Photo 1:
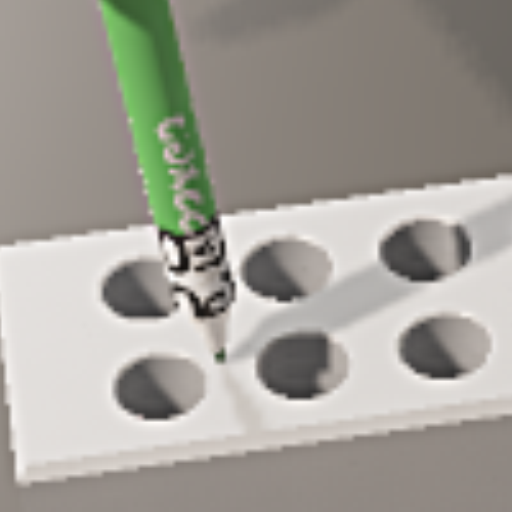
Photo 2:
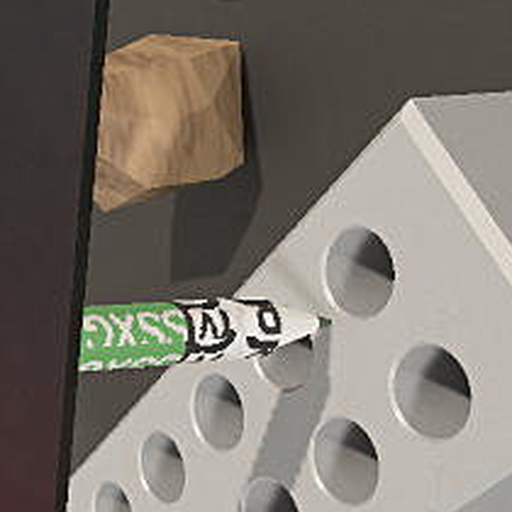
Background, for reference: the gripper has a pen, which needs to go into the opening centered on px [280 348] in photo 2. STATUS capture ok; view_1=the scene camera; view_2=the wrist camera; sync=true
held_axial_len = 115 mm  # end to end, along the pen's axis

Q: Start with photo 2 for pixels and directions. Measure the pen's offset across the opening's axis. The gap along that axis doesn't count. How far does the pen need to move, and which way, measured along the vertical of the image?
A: 3 mm toward the bottom
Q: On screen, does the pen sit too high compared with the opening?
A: Yes
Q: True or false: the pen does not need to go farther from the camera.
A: False
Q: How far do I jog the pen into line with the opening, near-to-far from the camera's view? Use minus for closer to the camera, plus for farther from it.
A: +11 mm
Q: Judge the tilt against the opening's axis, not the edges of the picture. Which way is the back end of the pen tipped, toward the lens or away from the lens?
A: Toward the lens
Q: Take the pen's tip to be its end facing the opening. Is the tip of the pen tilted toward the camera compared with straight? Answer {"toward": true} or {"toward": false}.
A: {"toward": false}
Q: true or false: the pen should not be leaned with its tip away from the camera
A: true
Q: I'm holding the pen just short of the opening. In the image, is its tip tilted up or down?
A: Down
